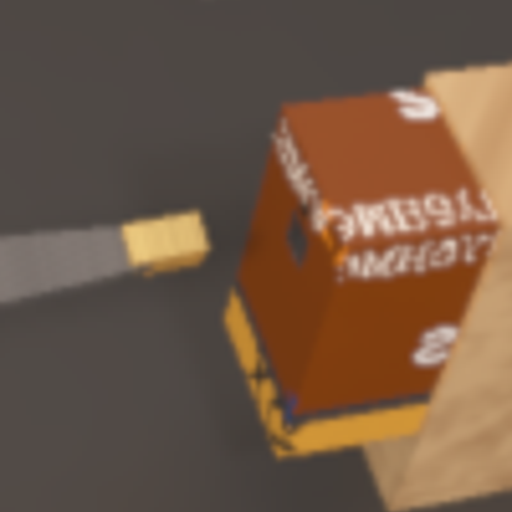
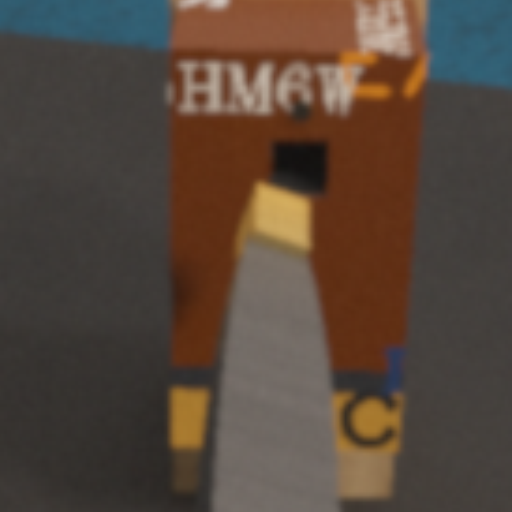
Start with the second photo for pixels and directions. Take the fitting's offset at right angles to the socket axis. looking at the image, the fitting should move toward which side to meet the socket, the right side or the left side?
the right side
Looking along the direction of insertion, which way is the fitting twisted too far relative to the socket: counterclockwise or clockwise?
clockwise
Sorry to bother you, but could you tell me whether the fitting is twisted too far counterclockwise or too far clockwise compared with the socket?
Clockwise
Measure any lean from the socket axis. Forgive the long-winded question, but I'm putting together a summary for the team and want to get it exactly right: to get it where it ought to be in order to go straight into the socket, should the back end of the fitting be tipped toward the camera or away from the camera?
Toward
